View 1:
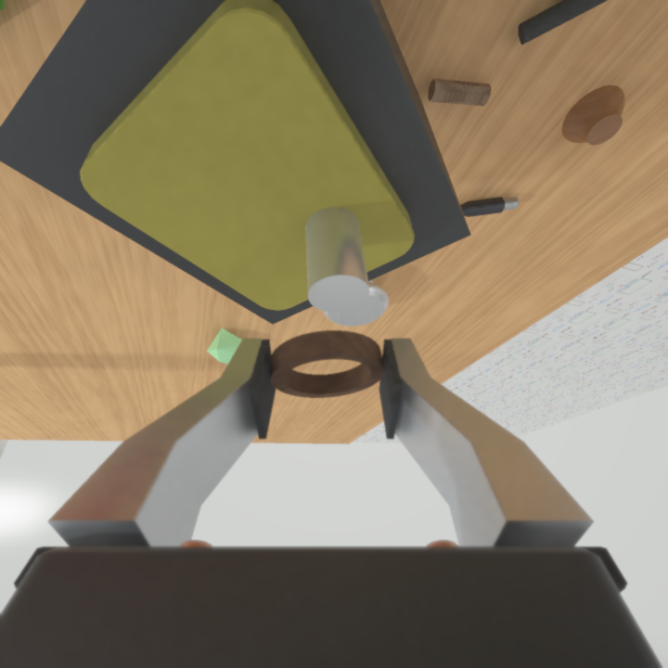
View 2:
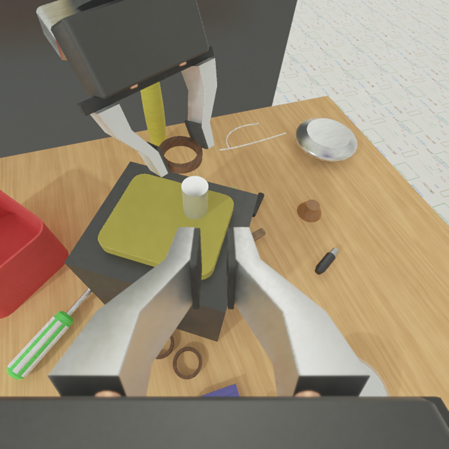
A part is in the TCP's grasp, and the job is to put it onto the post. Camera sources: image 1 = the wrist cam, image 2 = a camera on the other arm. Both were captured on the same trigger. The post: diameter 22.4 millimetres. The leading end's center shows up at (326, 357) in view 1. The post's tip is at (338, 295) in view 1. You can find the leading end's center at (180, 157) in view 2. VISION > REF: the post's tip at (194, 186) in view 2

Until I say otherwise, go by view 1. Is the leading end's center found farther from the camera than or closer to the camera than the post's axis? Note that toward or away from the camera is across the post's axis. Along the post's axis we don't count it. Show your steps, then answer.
View 1: leading end at (326, 357), post at (338, 295)
View 2: leading end at (180, 157), post at (194, 186)
Let g be the gap along the axis, d the offset away from view 1's camera, and s the offset to the right in view 1
s ≈ -5.7 mm
In view 1 it looks 18.0 mm out along the axis: 0.8 g + 0.59 d + 0.02 s = 18.0
In view 2 it looks 21.3 mm out along the axis: 0.64 g - 0.6 d + 0.48 s = 21.3
Solving: g = 29.2 mm, d = -8.9 mm
Answer: Closer
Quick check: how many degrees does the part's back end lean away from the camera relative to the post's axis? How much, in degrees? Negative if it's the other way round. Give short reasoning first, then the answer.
If it were straight, the part would be seen about 64° from end-on
It's seen about 64° from end-on
Its back end leans 64 - 64 = 0°
Answer: 0
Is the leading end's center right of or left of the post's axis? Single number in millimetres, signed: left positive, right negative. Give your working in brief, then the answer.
Leading end at (326, 357), post at (338, 295)
Gap along the axis ≈ 29.1 mm
Pushed straight on, it lands at (321, 280)
Its miss has a component of 16.3 px left
Scale that way ≈ 2.85 px/mm
Offset = 16.3 / 2.85 = 5.7 mm
Answer: 5.7
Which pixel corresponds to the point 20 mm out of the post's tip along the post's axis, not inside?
(343, 343)
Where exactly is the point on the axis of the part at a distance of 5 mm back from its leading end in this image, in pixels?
(327, 372)
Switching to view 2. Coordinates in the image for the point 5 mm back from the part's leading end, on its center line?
(180, 152)
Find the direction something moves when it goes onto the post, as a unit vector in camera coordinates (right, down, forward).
[-0.06, 0.54, 0.84]
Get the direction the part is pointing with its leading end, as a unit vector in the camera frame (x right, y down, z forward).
[-0.08, 0.54, 0.84]
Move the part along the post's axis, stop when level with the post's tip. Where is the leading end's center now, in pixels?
(182, 183)
